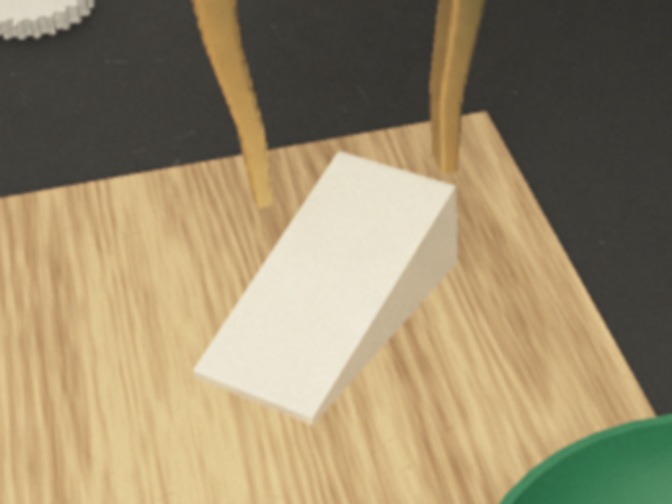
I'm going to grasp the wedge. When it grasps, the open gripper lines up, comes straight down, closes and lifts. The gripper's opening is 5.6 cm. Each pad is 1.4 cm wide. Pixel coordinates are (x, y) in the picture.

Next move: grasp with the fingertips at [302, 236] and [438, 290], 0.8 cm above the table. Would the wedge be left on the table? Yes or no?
No
